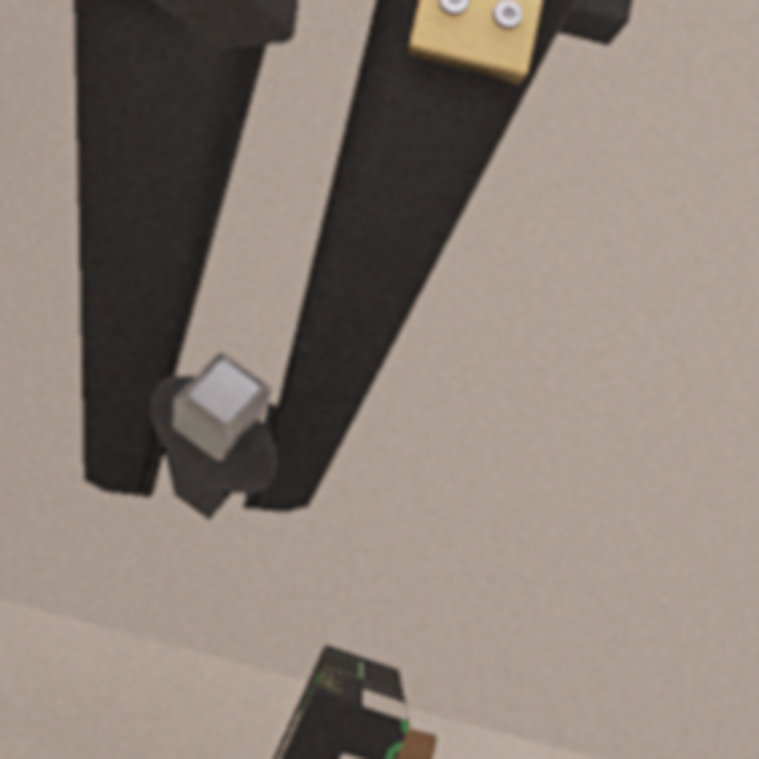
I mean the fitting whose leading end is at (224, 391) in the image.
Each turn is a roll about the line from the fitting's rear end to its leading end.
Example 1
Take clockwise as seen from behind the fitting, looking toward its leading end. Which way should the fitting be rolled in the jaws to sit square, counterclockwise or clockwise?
clockwise

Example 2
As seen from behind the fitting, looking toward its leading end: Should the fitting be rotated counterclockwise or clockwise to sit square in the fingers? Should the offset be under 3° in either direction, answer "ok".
clockwise

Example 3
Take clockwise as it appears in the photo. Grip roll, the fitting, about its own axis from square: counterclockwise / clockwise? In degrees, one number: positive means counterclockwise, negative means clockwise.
-28

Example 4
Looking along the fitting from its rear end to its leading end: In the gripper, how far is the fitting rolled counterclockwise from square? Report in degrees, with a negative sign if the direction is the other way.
28
